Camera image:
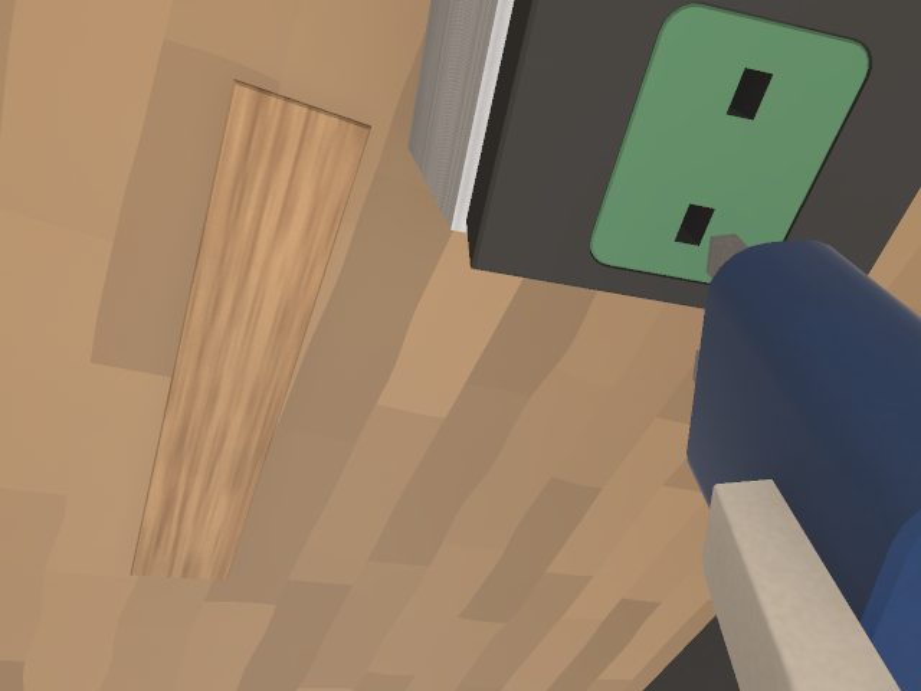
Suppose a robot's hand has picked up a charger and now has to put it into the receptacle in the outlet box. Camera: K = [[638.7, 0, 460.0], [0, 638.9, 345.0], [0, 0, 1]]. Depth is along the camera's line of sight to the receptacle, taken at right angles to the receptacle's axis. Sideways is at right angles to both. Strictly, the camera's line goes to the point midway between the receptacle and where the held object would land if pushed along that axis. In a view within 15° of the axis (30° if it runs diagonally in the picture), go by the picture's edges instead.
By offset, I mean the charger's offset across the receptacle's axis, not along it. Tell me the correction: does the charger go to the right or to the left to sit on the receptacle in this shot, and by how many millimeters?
To the right, 16.5 millimeters
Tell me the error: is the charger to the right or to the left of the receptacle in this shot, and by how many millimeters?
To the left, 16.5 millimeters
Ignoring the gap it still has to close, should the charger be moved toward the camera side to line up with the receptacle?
Yes
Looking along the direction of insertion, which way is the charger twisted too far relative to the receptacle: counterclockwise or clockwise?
counterclockwise
